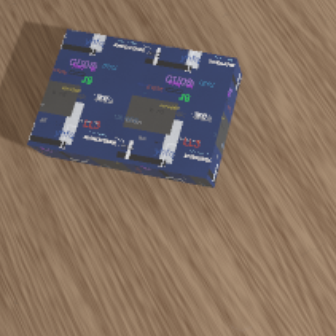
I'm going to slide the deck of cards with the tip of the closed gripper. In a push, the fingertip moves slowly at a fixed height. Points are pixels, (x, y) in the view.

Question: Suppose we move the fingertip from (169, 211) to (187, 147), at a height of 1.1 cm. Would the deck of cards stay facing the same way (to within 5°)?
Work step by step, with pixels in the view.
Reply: In the view, it goes mostly up.
The center of mass is at (140, 108).
The push's line passes right of the center of mass.
Pushing up, right of the center of mass, turns it counterclockwise.
Answer: No
